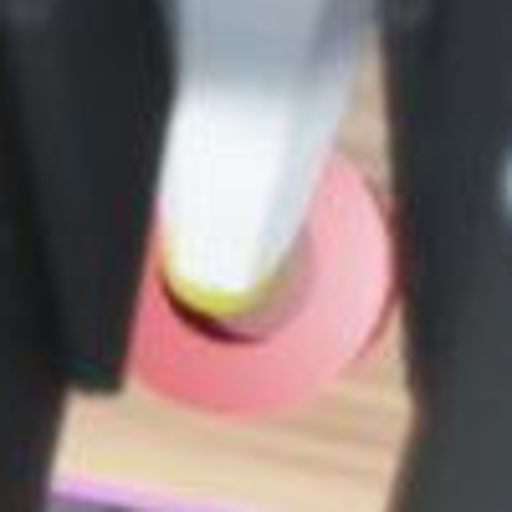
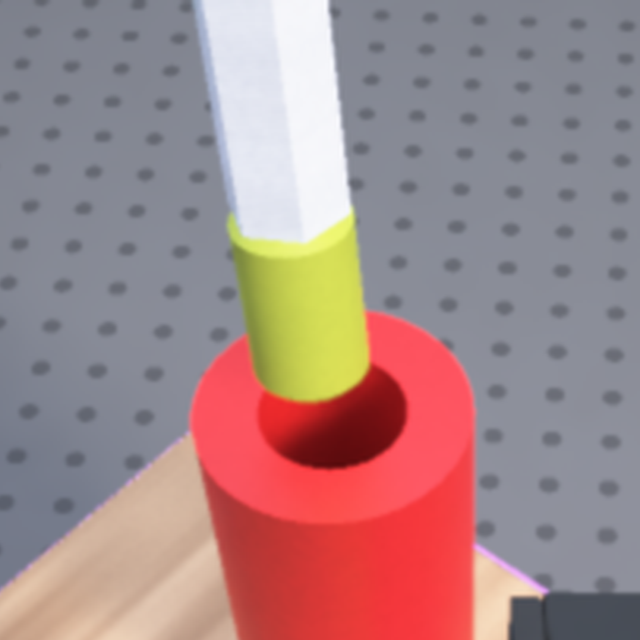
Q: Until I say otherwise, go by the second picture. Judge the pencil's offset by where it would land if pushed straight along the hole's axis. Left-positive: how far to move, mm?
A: -1.2 mm
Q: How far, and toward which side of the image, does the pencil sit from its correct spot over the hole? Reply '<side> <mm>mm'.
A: left 1.2mm
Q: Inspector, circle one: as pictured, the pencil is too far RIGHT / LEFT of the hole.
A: Left
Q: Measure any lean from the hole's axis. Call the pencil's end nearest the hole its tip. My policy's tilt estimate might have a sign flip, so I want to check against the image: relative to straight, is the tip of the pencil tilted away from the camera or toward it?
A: The tip is tilted toward the camera.
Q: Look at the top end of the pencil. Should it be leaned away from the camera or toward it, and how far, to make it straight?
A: Toward the camera, 8 degrees
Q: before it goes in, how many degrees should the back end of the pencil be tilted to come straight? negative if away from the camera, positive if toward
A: +8°
